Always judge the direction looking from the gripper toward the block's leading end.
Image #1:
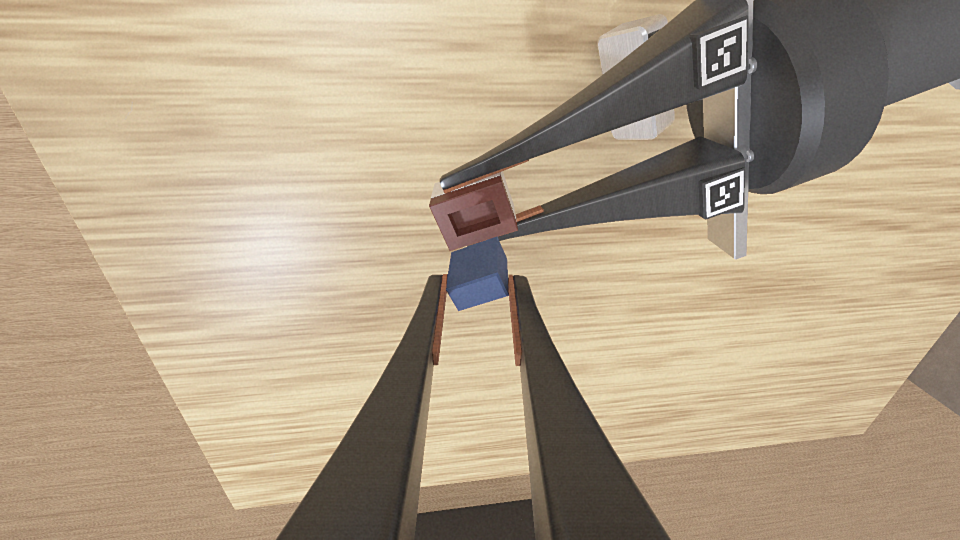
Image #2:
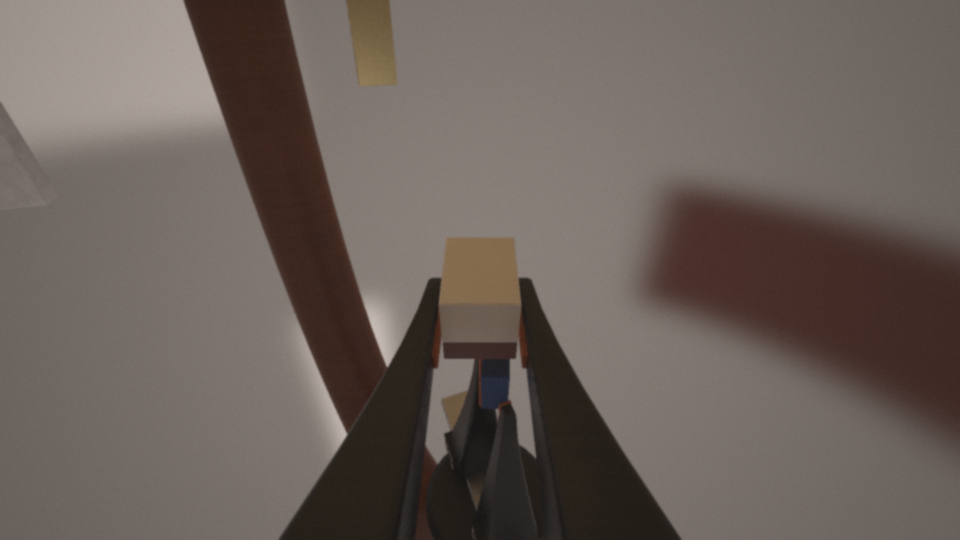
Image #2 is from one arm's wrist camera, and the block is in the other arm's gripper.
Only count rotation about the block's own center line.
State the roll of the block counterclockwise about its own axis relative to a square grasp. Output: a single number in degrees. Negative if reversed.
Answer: 24
